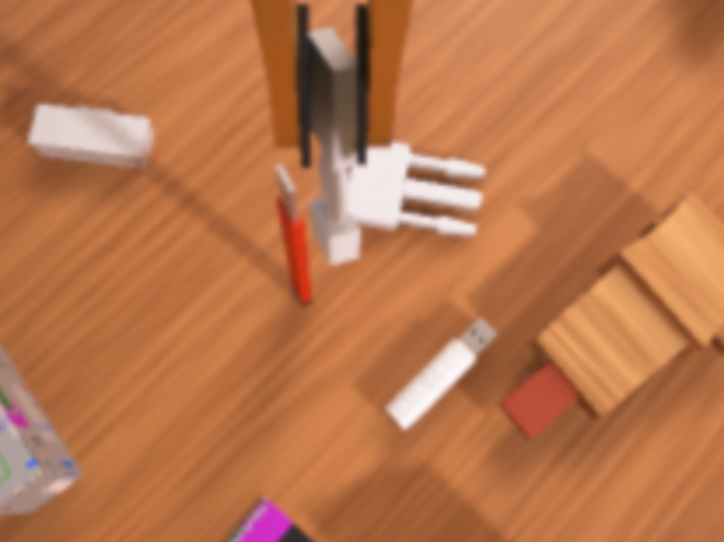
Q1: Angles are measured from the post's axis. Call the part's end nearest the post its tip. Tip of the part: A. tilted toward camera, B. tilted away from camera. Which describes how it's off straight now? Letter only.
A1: A
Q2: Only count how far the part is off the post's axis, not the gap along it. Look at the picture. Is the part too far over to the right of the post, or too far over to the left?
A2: right
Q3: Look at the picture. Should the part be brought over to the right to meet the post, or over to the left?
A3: left
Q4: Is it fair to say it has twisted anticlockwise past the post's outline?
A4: No
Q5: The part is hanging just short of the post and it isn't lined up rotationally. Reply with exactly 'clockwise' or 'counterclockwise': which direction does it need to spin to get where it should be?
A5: counterclockwise
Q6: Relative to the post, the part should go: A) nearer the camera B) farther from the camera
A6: B
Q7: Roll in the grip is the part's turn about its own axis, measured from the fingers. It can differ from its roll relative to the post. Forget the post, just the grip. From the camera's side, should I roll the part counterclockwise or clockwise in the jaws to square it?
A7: clockwise
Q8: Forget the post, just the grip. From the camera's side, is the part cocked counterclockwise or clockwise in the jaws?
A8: counterclockwise
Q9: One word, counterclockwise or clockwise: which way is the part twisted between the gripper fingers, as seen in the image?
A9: counterclockwise
